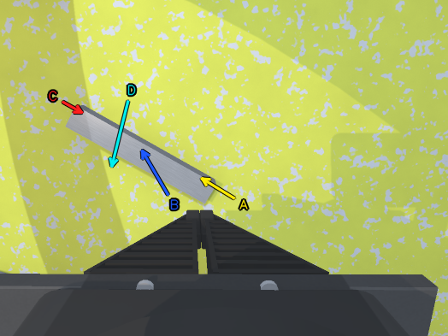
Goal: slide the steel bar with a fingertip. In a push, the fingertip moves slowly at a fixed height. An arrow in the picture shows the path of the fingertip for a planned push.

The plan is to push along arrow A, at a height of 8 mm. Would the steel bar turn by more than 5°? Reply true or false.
false
